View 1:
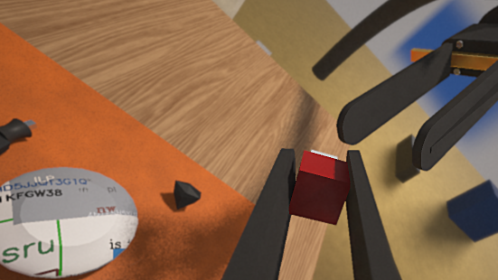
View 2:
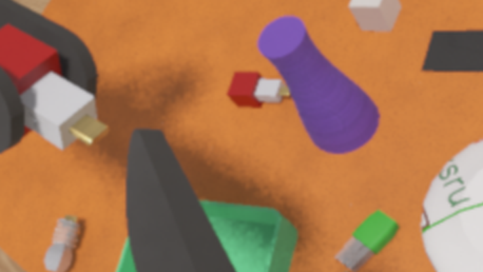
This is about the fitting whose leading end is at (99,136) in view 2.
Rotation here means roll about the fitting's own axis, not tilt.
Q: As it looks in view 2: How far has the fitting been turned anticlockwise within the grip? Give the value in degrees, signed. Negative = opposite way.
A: +15

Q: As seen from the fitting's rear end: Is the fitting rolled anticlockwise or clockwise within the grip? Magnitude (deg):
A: clockwise, 15 deg

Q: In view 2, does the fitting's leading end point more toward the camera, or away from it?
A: toward

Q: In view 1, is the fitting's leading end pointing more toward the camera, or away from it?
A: away

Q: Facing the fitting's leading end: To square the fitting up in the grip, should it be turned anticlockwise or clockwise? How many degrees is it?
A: clockwise, 15 deg
